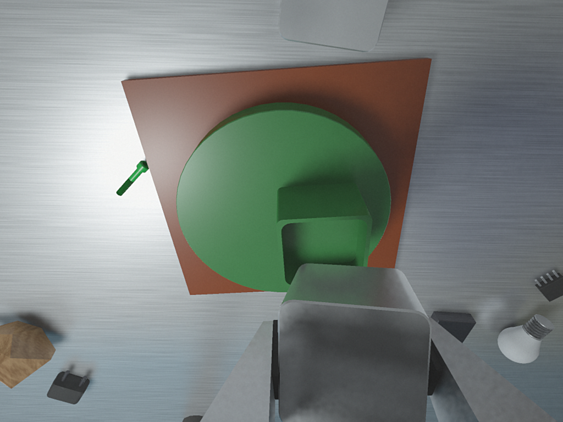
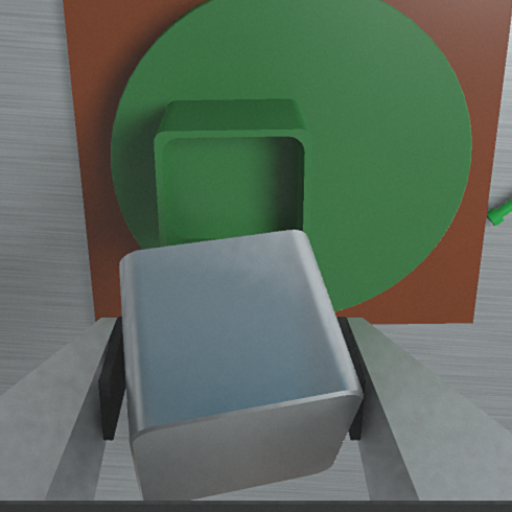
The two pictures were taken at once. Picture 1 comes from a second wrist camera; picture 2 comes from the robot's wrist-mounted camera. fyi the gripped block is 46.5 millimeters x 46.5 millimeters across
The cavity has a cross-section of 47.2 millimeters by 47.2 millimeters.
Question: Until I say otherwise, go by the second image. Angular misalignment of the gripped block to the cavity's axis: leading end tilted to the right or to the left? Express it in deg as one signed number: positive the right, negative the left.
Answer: -11
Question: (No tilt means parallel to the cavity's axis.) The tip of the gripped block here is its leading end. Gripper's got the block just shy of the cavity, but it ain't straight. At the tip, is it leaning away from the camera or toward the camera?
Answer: Toward
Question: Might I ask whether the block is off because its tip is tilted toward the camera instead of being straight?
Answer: Yes
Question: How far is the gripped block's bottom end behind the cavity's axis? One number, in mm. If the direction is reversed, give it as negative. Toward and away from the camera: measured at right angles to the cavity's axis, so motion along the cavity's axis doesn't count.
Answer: 3.8
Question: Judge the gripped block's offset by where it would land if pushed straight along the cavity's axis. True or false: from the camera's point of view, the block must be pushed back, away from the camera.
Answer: False
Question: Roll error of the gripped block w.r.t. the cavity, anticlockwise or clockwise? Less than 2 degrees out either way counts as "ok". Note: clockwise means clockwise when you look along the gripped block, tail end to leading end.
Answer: ok
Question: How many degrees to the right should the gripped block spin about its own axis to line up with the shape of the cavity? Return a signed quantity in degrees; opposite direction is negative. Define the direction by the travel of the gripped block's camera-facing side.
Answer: -1
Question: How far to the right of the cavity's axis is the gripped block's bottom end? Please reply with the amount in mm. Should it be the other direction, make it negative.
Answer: -5.3
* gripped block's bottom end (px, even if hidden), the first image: [348, 315]
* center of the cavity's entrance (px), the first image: [323, 254]
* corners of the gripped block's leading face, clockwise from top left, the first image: [298, 263], [405, 270], [400, 369], [298, 356]
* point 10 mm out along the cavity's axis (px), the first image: [325, 266]
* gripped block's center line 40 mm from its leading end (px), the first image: [349, 374]
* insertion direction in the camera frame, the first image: [0.00, -0.53, 0.85]
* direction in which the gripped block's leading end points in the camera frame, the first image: [0.21, -0.13, 0.97]
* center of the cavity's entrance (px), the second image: [234, 203]
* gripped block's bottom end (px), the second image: [214, 291]
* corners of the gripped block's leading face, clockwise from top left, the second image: [120, 252], [307, 227], [287, 322], [133, 347]
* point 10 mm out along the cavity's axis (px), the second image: [234, 216]
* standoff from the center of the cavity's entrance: 46.1 mm
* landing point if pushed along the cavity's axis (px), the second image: [218, 212]
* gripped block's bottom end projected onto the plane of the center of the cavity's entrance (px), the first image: [333, 249]
